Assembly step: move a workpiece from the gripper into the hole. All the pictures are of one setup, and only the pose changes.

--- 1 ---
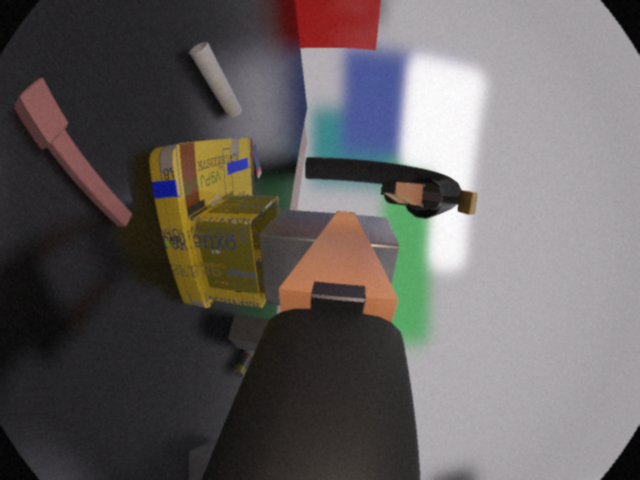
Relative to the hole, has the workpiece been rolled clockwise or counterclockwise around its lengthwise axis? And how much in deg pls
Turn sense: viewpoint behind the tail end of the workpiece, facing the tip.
1° clockwise
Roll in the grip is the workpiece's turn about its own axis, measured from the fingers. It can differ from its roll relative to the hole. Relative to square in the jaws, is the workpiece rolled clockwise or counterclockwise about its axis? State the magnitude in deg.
1° clockwise
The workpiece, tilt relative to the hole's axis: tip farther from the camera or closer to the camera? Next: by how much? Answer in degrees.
2° farther
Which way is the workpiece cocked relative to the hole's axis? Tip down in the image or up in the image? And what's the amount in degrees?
2° up
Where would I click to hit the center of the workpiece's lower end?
(274, 252)

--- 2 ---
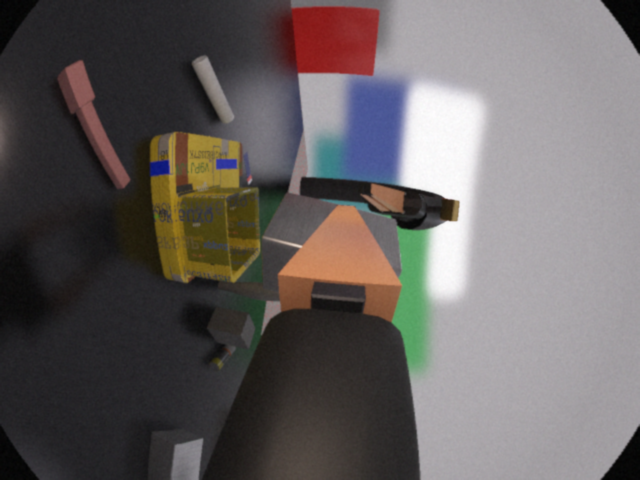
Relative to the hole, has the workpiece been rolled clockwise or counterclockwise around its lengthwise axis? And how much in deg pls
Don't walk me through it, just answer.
24° counterclockwise
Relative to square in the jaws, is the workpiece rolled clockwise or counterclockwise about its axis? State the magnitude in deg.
18° counterclockwise
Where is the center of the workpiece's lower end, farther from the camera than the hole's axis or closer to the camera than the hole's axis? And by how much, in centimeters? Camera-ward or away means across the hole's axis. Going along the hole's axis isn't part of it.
1.48 cm closer
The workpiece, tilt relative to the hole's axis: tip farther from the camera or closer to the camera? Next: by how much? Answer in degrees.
4° closer
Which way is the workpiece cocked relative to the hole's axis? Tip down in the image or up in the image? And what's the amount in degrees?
10° up
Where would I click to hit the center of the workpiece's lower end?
(274, 240)

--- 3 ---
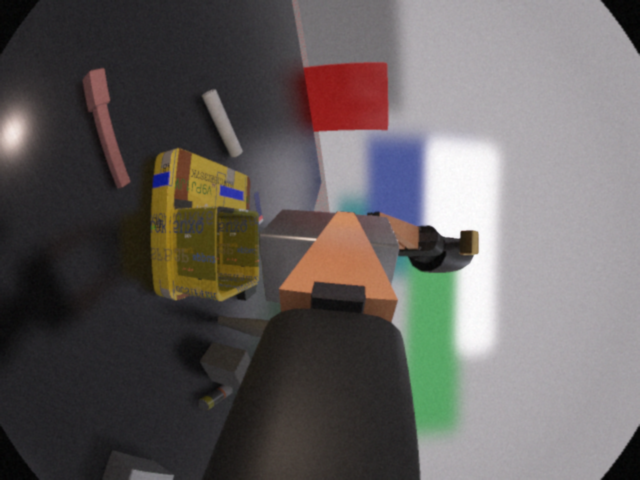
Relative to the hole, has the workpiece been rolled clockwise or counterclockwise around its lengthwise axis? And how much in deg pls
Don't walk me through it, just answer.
21° counterclockwise
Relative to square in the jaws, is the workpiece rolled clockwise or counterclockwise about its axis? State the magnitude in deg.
0°
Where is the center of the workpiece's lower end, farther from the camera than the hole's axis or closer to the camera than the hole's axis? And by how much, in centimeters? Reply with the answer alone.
0.30 cm farther
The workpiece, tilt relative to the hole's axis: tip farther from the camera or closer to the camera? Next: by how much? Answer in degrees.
6° closer
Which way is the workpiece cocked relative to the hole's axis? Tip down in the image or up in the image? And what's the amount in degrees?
3° up
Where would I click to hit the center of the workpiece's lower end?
(274, 252)

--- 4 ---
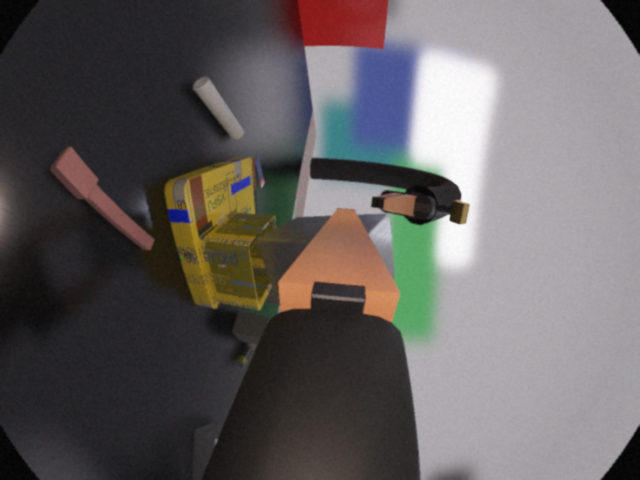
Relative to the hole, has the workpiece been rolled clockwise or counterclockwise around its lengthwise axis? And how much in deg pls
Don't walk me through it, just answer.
2° clockwise
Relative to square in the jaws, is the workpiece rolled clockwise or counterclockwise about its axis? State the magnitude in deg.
3° counterclockwise
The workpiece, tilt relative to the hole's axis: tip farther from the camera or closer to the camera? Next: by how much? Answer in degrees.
29° farther
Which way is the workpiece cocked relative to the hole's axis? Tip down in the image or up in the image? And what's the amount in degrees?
0°
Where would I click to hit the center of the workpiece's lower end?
(287, 255)

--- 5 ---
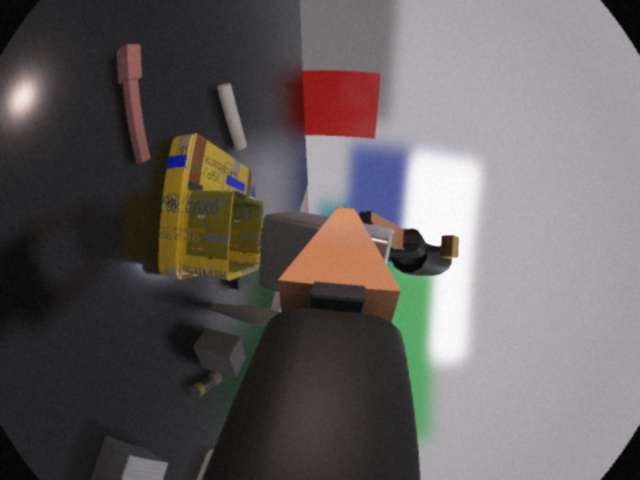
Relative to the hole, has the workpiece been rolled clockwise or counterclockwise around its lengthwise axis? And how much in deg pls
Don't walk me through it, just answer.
10° counterclockwise
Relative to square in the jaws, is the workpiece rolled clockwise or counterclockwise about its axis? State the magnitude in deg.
13° clockwise
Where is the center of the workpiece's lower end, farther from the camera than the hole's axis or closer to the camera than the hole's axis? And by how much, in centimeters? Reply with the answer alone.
0.06 cm farther
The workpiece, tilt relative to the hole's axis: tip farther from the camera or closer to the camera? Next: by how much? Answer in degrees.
13° farther
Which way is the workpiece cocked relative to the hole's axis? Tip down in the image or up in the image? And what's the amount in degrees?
8° up
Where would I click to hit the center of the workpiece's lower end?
(279, 245)

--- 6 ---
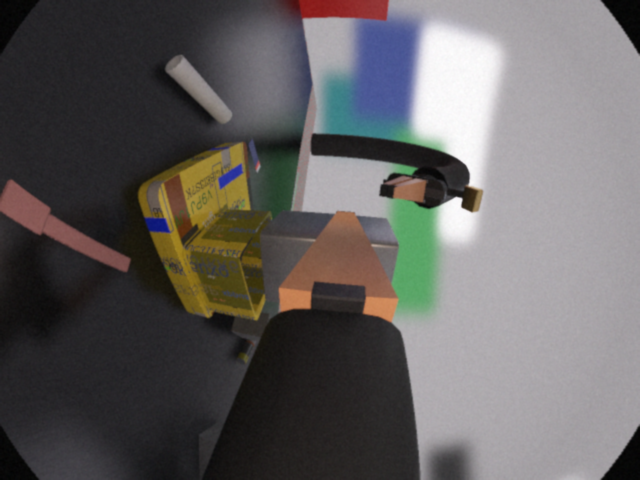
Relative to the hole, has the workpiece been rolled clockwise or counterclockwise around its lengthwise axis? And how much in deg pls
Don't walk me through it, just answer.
11° clockwise
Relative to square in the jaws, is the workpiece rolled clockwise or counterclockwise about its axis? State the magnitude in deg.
2° clockwise
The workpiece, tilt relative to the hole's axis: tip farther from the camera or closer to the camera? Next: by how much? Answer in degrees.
0°
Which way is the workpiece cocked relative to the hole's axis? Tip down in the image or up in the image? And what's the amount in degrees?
0°
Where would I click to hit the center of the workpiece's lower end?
(274, 253)

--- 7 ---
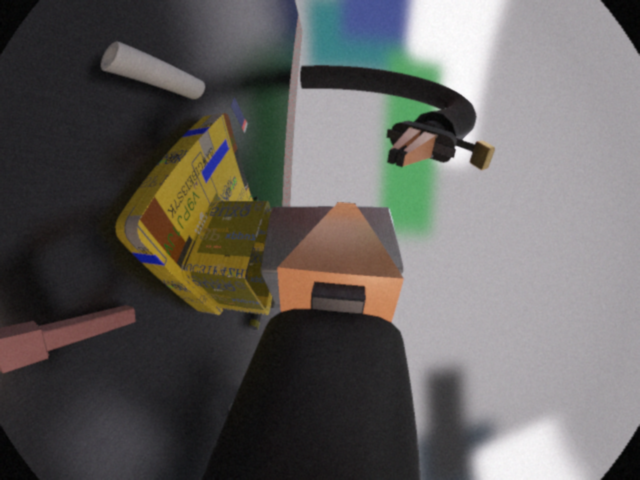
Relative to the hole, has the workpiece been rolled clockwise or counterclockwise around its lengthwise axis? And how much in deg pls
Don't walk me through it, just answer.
0°
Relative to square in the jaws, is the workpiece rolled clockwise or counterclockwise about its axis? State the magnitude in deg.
29° counterclockwise
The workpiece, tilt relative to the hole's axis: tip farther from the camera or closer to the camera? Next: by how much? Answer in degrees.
3° closer
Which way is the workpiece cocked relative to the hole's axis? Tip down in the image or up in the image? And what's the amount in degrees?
3° down
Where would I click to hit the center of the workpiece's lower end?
(272, 257)

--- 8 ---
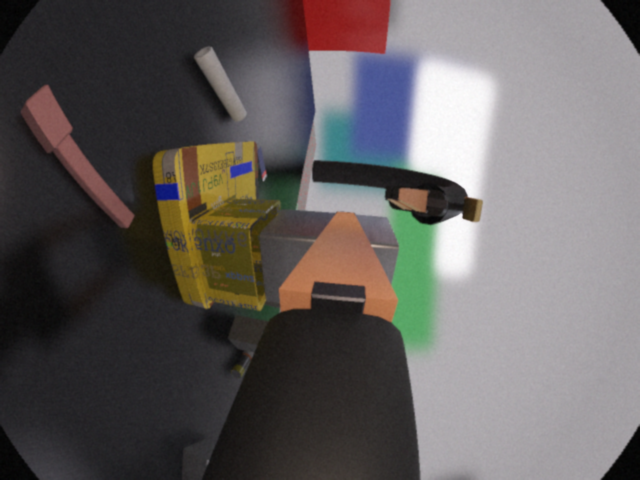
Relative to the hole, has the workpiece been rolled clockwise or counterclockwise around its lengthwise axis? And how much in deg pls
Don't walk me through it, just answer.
0°
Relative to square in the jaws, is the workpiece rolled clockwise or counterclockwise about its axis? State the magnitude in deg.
0°
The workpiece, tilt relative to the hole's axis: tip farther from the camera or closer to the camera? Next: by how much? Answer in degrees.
0°
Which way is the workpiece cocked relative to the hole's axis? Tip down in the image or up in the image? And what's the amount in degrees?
0°
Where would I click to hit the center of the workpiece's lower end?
(274, 252)
